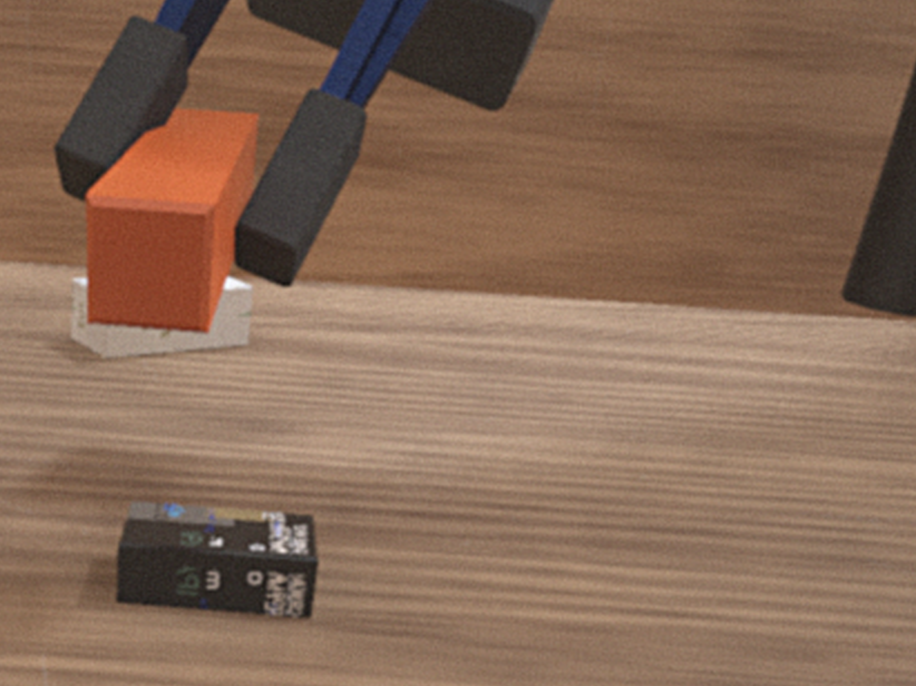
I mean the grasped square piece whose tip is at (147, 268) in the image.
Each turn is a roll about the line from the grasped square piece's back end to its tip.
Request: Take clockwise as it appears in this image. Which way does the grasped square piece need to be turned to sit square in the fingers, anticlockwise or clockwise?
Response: clockwise

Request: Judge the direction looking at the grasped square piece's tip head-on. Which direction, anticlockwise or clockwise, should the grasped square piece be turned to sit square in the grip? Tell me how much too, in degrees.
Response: clockwise, 15°

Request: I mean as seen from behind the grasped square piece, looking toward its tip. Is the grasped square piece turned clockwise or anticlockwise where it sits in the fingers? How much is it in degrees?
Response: clockwise, 15°

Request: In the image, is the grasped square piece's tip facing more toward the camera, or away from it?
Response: toward

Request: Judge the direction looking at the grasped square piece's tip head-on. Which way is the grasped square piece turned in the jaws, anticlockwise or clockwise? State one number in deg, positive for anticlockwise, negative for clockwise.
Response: +15
